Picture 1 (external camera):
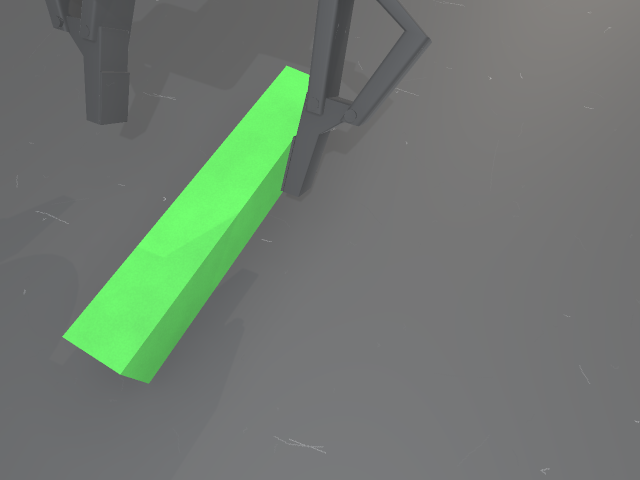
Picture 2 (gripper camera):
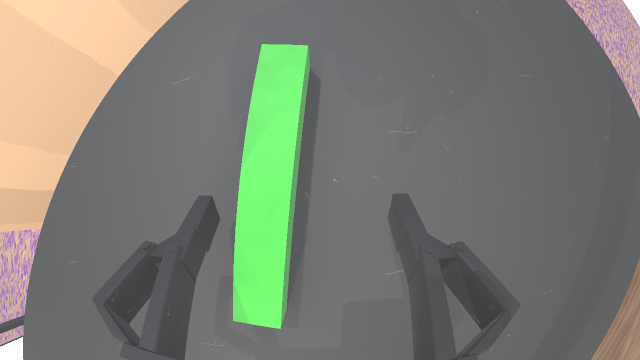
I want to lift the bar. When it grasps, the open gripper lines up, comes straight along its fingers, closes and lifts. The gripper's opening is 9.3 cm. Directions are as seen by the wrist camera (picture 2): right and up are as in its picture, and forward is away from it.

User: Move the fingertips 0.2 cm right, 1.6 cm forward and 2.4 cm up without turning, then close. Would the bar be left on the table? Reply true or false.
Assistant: false

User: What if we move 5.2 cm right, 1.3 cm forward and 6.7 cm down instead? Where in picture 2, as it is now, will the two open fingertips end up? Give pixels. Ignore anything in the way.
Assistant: [313, 313] and [452, 300]

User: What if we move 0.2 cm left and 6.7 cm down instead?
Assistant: [223, 317] and [380, 319]

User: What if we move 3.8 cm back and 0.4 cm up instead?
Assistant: [180, 207] and [416, 206]
